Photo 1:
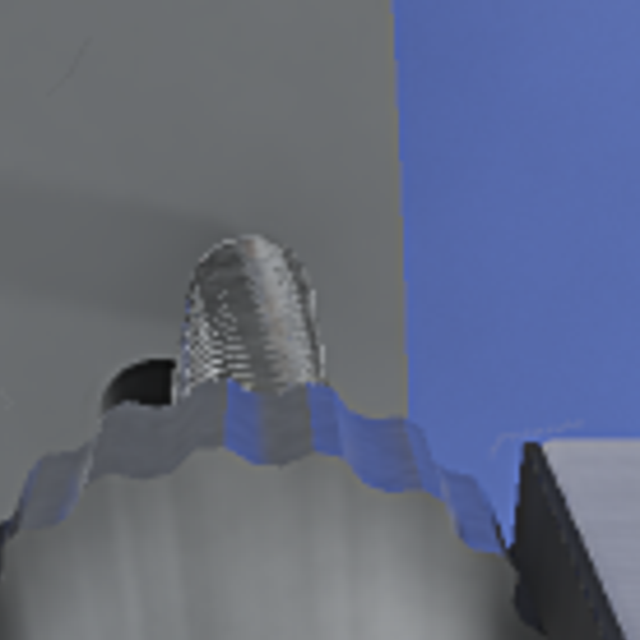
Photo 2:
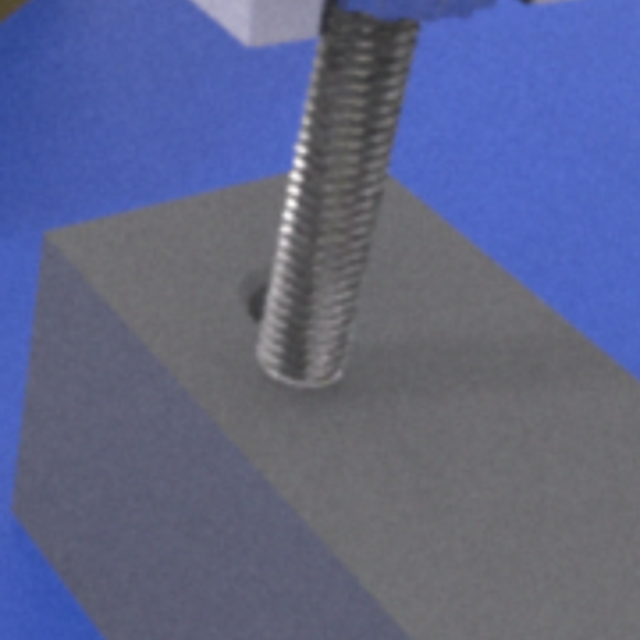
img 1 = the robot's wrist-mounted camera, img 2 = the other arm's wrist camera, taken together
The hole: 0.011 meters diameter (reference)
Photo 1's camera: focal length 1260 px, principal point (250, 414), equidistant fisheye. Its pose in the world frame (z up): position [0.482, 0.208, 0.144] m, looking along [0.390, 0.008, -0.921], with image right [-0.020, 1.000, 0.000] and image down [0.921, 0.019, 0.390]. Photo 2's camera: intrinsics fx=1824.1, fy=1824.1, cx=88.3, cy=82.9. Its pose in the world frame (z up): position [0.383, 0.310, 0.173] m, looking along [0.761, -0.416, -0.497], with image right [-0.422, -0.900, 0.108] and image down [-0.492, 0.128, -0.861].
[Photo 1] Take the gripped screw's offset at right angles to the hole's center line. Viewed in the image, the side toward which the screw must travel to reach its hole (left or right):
Left
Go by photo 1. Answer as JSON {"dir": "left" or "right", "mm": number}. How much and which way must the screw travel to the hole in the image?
{"dir": "left", "mm": 6}
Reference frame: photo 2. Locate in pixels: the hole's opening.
(294, 300)
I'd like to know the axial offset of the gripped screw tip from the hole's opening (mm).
2 mm
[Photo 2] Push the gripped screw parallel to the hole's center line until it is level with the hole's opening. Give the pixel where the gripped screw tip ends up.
(296, 378)
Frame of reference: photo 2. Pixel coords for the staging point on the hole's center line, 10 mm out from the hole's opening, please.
(308, 231)
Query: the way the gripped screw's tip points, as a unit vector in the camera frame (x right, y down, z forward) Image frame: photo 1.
[0.00, -0.39, 0.92]
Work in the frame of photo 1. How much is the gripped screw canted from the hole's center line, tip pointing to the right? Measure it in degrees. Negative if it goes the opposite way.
0
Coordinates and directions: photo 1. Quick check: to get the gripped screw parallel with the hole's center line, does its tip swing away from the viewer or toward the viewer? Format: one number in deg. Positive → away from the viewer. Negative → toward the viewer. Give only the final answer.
0
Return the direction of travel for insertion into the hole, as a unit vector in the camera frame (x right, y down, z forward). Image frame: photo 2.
[-0.11, 0.86, 0.50]
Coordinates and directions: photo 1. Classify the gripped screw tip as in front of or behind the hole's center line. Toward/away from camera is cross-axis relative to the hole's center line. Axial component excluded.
in front
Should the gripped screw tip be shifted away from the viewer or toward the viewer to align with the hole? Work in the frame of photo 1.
away
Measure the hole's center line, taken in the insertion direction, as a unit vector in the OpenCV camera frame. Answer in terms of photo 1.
[0.00, -0.39, 0.92]
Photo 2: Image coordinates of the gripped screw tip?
(299, 362)
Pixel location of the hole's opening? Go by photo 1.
(160, 424)
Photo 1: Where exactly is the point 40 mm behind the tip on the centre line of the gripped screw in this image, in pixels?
(249, 529)
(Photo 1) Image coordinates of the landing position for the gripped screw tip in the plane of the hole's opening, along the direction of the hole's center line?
(250, 284)
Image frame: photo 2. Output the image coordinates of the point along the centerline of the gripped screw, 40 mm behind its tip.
(365, 48)
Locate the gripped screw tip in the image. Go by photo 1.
(250, 293)
